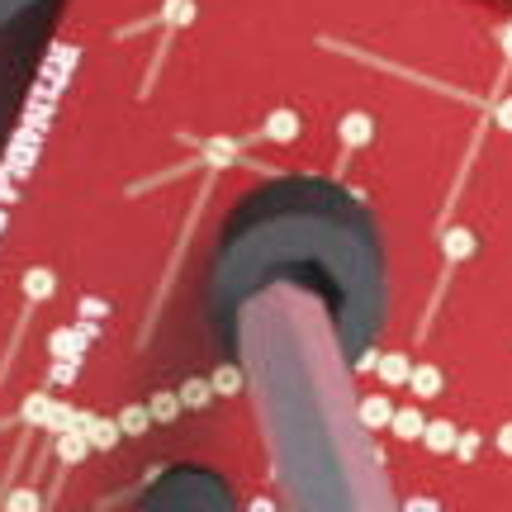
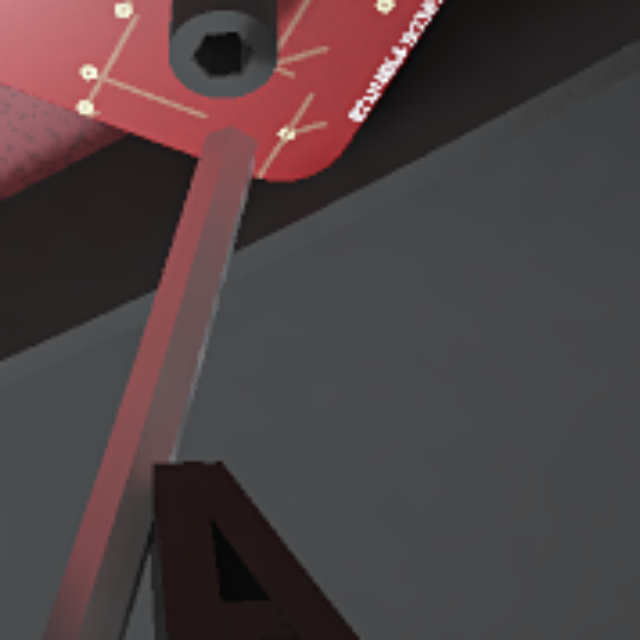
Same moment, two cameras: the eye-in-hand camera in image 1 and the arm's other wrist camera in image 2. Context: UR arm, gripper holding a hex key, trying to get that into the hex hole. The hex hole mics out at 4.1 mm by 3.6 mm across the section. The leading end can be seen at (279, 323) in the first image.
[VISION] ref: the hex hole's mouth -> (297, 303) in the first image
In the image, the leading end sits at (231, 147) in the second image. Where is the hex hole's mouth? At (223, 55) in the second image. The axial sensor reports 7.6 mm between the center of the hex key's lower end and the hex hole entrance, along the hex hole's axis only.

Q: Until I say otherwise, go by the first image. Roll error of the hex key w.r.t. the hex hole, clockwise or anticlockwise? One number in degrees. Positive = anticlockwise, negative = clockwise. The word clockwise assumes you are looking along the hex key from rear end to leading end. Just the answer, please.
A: 23

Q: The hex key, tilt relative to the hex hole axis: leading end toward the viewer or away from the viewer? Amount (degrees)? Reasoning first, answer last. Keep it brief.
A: If it were straight, the hex key would be seen about 21° from end-on
It's seen about 26° from end-on
Its rear end leans 26 - 21 = 5° away from the viewer, so its leading end points toward the viewer
Answer: 5 degrees toward

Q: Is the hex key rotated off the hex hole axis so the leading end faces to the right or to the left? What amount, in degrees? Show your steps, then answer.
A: Leading end at (279, 323)
10 mm back along its center line: (318, 443)
If it were straight, that would be at (275, 426)
The difference has a component of 42.7 px to the right
At about 27.33 px/mm, that's 42.7 / 27.33 = 1.6 mm
Its rear end leans asin(1.6 / 10) = 9° that way, so its leading end points to the left
Answer: 9 degrees left

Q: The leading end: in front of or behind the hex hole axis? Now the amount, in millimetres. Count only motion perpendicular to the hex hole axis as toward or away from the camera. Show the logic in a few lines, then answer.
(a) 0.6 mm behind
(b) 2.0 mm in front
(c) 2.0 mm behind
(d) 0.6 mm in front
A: The first image: leading end at (279, 323), hex hole at (297, 303)
The second image: leading end at (231, 147), hex hole at (223, 55)
Let g be the gap along the axis, d the offset away from the first image's camera, and s the offset to the right in the first image
s ≈ -0.7 mm
In the first image it looks 0.8 mm out along the axis: 0.35 g + 0.94 d + 0.01 s = 0.8
In the second image it looks 6.2 mm out along the axis: 0.59 g - 0.81 d - 0.05 s = 6.2
Solving: g = 7.7 mm, d = -2.0 mm
Answer: b
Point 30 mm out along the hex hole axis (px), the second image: (217, 370)
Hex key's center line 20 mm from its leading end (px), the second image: (175, 340)
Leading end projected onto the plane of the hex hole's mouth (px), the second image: (231, 79)
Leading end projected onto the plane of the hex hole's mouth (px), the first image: (281, 257)
